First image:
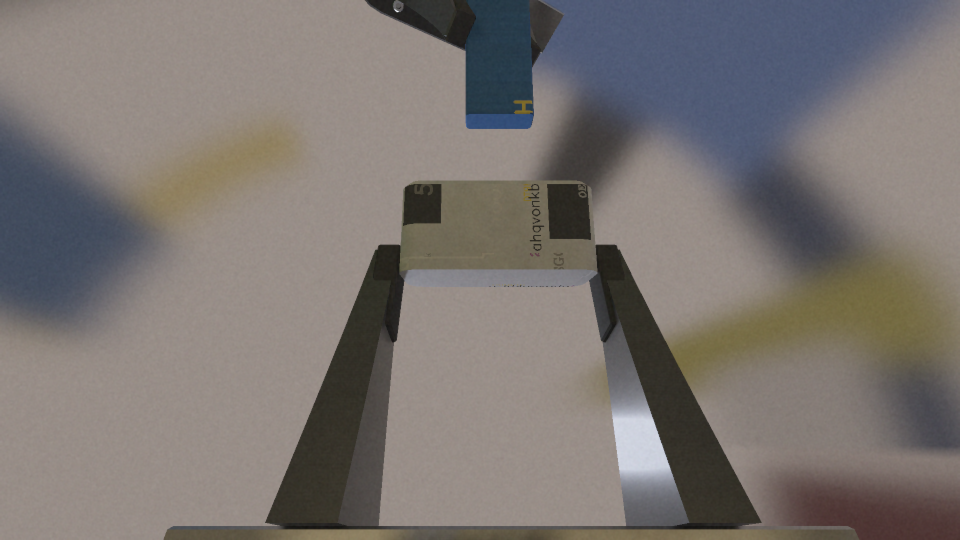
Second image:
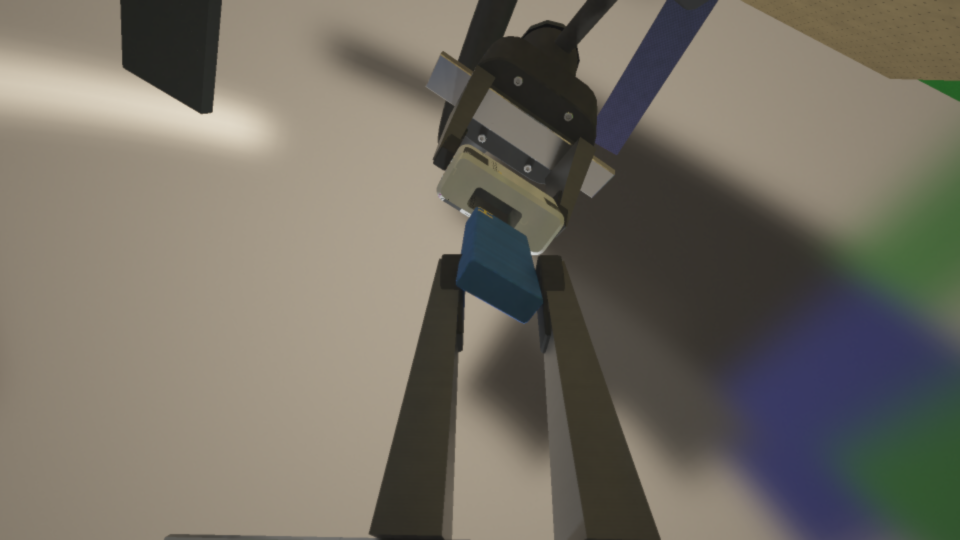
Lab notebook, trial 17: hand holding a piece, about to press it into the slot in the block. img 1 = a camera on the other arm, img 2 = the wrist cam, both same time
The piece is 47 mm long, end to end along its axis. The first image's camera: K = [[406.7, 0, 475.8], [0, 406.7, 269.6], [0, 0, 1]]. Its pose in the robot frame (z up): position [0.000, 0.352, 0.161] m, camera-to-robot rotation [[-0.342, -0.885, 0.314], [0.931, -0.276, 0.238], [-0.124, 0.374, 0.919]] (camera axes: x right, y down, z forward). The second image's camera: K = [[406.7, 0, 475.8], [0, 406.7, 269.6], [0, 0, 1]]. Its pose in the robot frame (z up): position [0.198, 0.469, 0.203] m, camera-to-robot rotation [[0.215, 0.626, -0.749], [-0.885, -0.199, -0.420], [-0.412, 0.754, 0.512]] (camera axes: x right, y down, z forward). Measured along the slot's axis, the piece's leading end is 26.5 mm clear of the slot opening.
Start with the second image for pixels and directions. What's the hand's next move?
It's lined up and straight, so push it straight in.
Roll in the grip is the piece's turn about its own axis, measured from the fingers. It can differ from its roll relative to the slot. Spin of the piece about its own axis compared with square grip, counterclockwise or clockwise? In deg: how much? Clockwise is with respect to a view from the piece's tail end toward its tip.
32° clockwise
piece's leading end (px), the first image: (499, 121)
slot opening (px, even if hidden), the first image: (501, 197)
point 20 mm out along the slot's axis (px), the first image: (500, 139)
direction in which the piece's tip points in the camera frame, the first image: [0.00, 0.97, -0.24]
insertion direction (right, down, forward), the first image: [0.00, 0.97, -0.24]
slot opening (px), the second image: (494, 209)
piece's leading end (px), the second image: (496, 231)
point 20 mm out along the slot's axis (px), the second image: (495, 224)
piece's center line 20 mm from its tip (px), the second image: (497, 252)
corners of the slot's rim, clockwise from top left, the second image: (477, 185), (523, 214), (510, 232), (465, 205)
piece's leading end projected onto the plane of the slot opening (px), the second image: (495, 210)
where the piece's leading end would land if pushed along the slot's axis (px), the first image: (500, 197)
